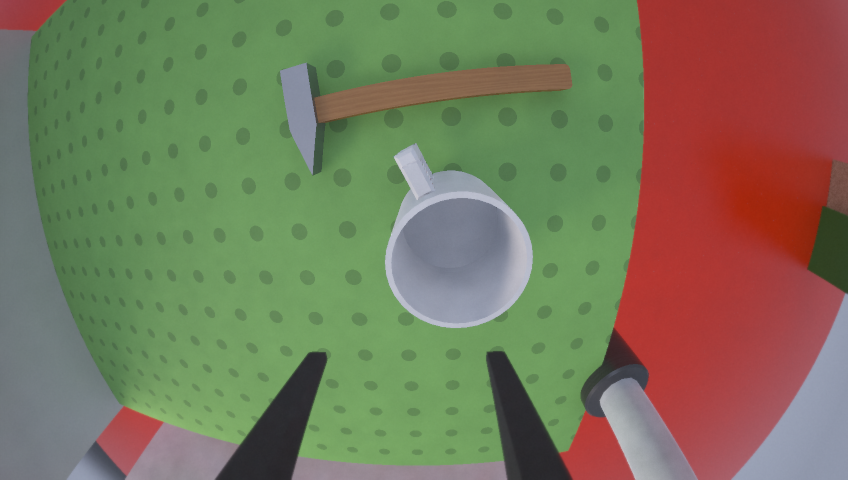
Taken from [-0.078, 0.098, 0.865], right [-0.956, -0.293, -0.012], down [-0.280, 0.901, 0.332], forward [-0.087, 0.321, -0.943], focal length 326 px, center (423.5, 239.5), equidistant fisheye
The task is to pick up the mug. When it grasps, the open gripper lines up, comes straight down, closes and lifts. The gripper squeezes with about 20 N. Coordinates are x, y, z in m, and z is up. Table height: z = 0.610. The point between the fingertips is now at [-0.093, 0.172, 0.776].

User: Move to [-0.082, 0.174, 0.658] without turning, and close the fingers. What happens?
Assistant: It's held firmly, and lifts cleanly.

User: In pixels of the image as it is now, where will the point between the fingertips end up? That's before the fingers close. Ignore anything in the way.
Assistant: [399, 240]

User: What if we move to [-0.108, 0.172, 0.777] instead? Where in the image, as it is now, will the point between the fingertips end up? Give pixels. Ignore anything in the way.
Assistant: [445, 367]

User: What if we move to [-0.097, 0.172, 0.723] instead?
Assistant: [420, 289]

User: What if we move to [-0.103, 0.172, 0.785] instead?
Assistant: [433, 380]

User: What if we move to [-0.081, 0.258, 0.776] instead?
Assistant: [338, 465]

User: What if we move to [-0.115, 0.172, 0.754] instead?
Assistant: [459, 336]

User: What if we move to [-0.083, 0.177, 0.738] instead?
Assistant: [386, 306]

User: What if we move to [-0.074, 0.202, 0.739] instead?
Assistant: [356, 342]

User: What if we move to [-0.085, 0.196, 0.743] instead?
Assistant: [379, 344]
